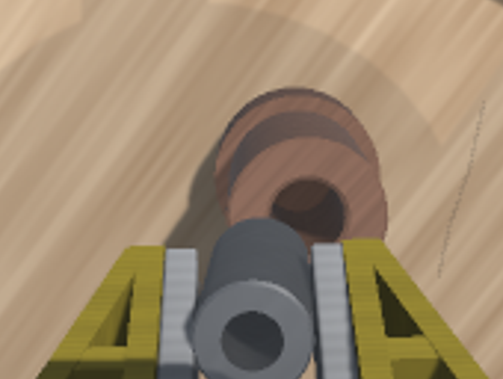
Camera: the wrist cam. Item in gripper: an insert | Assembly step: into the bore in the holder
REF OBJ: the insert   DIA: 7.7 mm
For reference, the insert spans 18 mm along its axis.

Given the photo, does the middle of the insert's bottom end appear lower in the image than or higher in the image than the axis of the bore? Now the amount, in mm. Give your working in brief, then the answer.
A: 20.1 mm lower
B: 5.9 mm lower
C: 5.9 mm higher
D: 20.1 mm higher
Tip at (260, 265), bore at (307, 218)
Gap along the axis ≈ 43.4 mm
Pushed straight in, it lands at (255, 168)
Its miss has a component of 50.2 px up in the image
Scale that way ≈ 8.56 px/mm
Offset = 50.2 / 8.56 = 5.9 mm
Final answer: C
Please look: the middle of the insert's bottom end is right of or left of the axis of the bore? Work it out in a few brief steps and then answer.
Tip at (260, 265), bore at (307, 218)
Gap along the axis ≈ 43.4 mm
Pushed straight in, it lands at (255, 168)
Its miss has a component of 52.7 px left
Scale that way ≈ 8.72 px/mm
Offset = 52.7 / 8.72 = 6.0 mm
Final answer: left
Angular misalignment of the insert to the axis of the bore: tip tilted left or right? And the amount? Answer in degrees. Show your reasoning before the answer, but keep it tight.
Tip at (260, 265)
10 mm back along its center line: (256, 304)
If it were straight, that would be at (262, 303)
The difference has a component of 5.8 px left
At about 14.67 px/mm, that's 5.8 / 14.67 = 0.4 mm
Its rear end leans asin(0.4 / 10) = 2° that way, so its tip points right
Final answer: right, 2°
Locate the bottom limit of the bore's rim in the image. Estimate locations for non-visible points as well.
(307, 255)
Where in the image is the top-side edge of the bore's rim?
(308, 180)
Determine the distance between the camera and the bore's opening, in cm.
13.1 cm
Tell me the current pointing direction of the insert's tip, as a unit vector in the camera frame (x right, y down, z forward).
[0.02, -0.20, 0.98]
